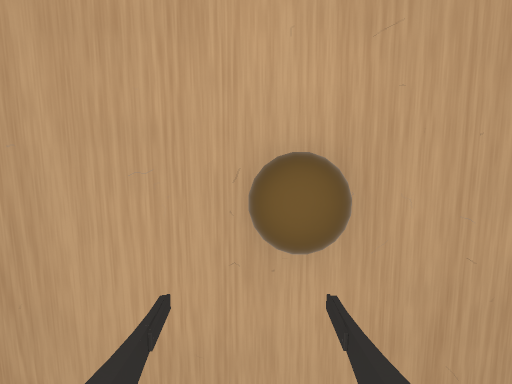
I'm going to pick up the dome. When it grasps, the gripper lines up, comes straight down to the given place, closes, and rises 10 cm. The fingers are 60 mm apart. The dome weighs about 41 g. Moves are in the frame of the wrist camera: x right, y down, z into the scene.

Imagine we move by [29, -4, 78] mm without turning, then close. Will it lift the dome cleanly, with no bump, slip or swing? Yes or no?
No
